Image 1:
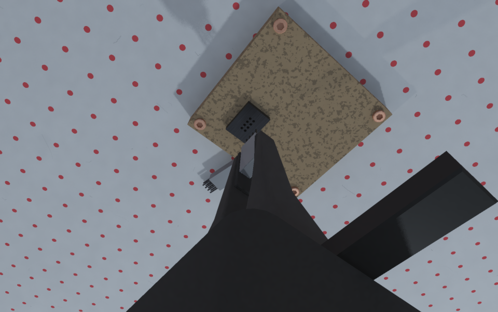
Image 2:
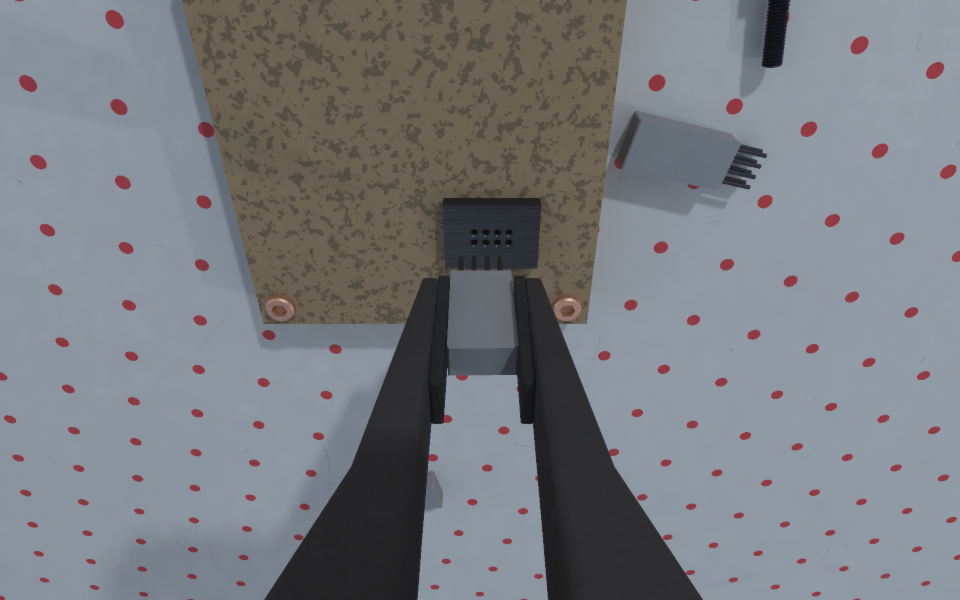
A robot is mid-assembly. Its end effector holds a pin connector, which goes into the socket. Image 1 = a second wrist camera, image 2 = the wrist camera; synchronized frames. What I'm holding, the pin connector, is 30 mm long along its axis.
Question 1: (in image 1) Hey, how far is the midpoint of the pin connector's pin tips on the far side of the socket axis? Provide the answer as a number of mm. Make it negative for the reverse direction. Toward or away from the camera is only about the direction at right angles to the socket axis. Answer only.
-0.5

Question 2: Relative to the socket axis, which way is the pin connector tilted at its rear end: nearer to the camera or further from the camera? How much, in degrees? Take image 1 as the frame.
1° further

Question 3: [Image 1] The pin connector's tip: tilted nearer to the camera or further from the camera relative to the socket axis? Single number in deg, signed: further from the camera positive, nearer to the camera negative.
-1

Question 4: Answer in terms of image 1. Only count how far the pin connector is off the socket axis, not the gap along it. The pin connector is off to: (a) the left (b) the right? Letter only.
b

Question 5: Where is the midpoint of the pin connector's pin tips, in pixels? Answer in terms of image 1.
(253, 136)

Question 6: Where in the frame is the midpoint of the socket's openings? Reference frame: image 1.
(247, 124)

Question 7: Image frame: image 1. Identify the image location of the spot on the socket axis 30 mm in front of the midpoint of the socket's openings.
(245, 151)

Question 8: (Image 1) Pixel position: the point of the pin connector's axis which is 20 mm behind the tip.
(252, 156)

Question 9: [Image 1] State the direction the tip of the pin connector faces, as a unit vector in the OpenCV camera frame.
[0.03, -0.53, 0.85]

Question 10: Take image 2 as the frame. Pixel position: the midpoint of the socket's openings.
(491, 237)

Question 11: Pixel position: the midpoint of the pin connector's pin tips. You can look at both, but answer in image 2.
(480, 263)

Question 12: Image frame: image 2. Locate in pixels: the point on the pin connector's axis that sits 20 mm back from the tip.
(481, 323)

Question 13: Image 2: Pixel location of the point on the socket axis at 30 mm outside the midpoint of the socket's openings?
(494, 320)

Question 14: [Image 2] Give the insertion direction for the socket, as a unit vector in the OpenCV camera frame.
[0.00, -0.58, 0.82]

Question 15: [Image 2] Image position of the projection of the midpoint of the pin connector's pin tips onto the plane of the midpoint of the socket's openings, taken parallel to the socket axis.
(480, 228)

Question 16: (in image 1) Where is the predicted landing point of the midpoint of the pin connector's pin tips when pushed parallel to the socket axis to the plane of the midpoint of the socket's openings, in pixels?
(253, 124)
